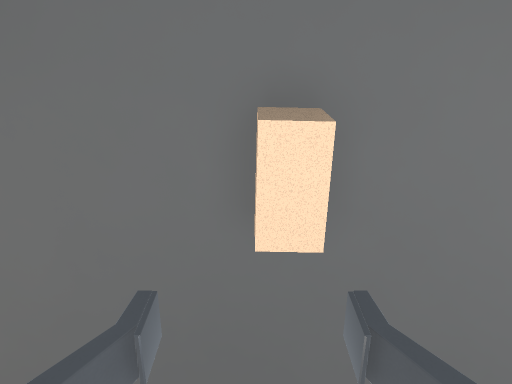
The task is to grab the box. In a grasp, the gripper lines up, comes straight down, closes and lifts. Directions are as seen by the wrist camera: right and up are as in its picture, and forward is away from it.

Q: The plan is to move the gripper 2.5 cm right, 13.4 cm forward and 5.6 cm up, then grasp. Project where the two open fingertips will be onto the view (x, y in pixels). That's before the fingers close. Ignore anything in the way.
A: (242, 173) and (335, 173)

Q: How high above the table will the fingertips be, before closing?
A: 2.9 cm

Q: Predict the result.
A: It's held firmly, and lifts cleanly.

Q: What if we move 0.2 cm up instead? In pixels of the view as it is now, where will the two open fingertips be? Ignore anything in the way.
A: (160, 307) and (345, 307)

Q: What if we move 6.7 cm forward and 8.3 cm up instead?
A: (191, 117) and (315, 117)

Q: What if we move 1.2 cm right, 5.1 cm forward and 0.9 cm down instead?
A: (211, 298) and (345, 298)

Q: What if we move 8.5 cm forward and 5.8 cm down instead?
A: (196, 367) and (310, 367)

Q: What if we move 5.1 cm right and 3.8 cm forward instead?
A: (292, 287) and (436, 287)

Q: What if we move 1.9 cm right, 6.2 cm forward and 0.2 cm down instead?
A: (226, 278) and (353, 278)
